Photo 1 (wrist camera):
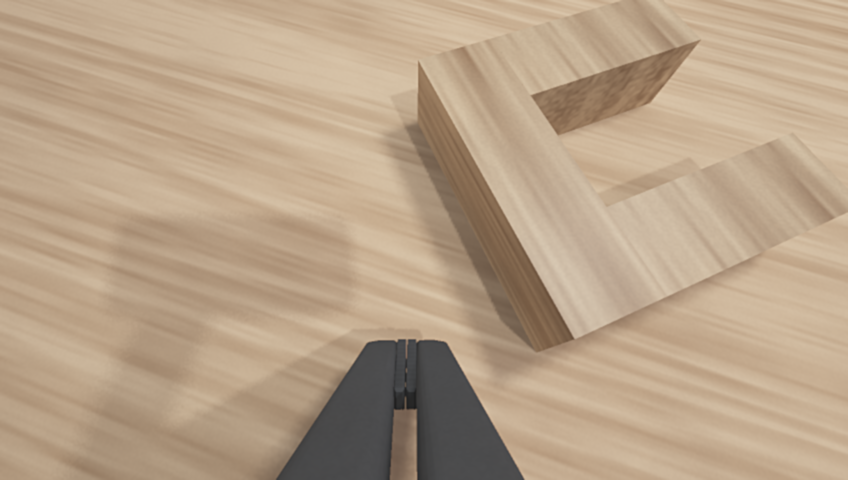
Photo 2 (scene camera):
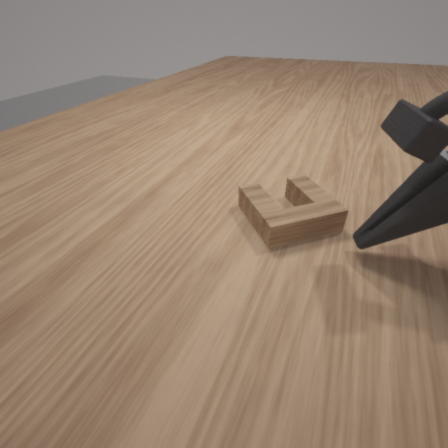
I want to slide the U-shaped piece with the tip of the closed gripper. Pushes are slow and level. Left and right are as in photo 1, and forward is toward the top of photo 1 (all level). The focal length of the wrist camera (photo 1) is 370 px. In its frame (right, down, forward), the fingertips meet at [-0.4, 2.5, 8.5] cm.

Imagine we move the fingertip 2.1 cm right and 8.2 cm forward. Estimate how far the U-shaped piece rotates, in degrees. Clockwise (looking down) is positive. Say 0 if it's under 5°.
23
